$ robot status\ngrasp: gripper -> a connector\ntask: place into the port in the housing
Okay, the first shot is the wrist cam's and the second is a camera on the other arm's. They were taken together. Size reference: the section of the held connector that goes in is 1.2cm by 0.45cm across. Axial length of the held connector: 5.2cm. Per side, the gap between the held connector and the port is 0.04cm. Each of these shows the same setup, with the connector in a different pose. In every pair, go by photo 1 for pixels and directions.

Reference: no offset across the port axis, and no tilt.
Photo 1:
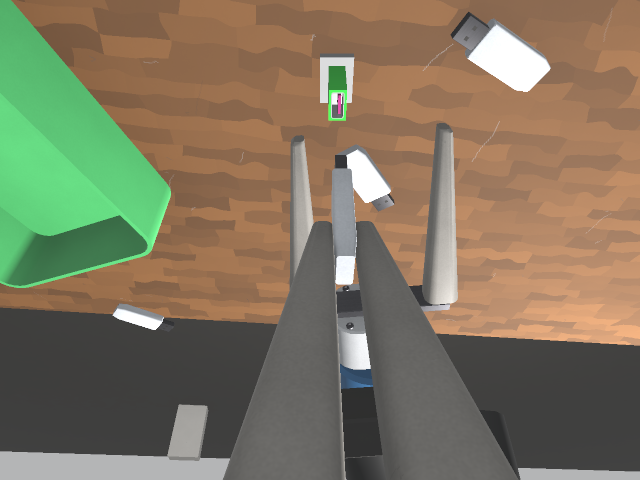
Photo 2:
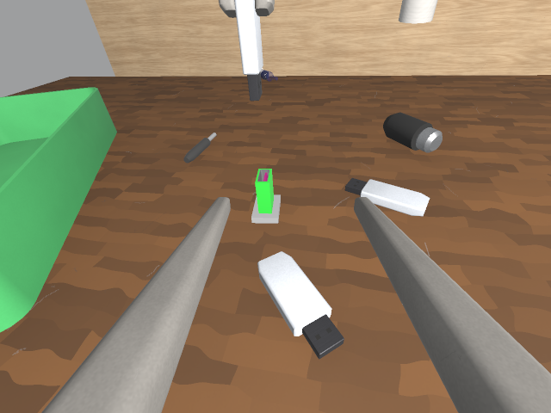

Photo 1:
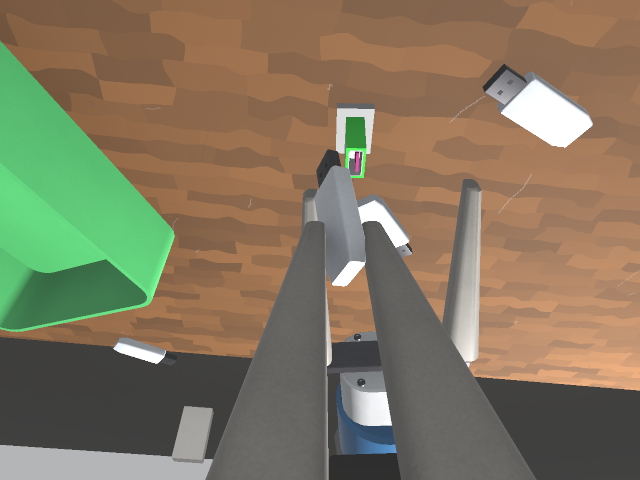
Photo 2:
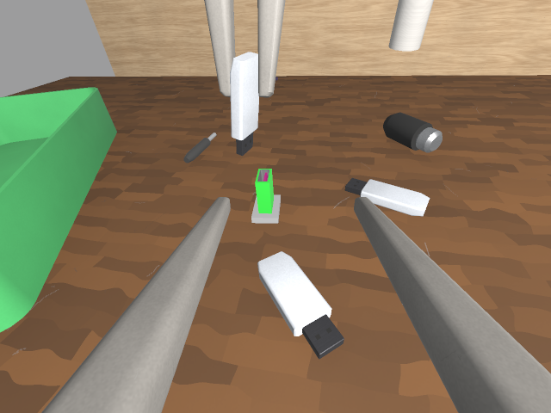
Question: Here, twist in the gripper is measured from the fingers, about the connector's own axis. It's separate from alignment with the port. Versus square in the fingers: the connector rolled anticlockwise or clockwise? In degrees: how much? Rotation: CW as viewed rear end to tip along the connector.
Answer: 23 deg clockwise
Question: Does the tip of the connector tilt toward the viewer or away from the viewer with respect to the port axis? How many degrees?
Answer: 6 deg toward
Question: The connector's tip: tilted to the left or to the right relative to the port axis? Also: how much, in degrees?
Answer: 9 deg left
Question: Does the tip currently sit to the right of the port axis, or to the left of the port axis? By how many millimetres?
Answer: 11.5 mm left
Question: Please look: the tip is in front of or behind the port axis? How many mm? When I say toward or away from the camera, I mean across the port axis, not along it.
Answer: 10.3 mm in front
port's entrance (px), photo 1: (355, 163)
